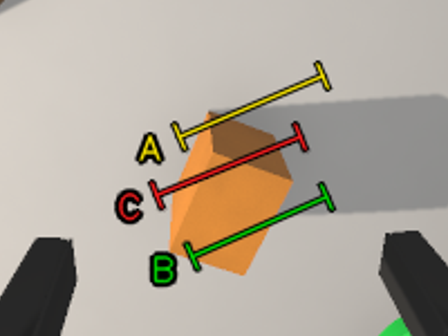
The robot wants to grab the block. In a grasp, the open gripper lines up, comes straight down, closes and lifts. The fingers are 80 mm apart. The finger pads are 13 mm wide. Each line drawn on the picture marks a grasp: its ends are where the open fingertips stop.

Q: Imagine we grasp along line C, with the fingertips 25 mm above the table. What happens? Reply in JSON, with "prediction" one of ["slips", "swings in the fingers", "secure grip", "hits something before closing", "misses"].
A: {"prediction": "secure grip"}
